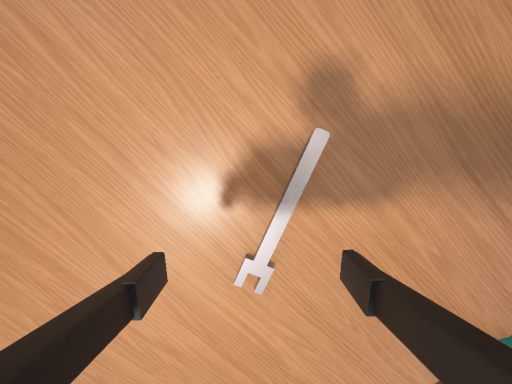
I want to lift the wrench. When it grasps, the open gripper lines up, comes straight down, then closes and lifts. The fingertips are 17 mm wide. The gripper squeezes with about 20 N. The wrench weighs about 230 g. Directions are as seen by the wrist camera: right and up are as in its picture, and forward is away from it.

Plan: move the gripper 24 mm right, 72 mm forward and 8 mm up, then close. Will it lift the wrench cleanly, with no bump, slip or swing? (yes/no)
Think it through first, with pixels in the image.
Open fingertips: [228, 227] and [330, 226]
Their height above the table: 15 mm
Way in: clear.
Between the pads: nothing. They close 6 mm short of it.
Answer: no

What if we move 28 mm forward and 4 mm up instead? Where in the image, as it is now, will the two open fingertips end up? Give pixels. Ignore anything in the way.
[185, 244] and [322, 243]

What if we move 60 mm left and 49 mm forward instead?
[124, 242] and [243, 241]

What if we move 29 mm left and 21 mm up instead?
[117, 231] and [291, 229]

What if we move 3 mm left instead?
[161, 266] and [335, 264]

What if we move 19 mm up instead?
[166, 234] and [340, 232]

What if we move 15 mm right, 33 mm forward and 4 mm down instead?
[208, 253] and [339, 251]

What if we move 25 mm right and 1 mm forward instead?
[210, 266] and [383, 264]

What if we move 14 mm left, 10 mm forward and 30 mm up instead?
[153, 212] and [312, 211]
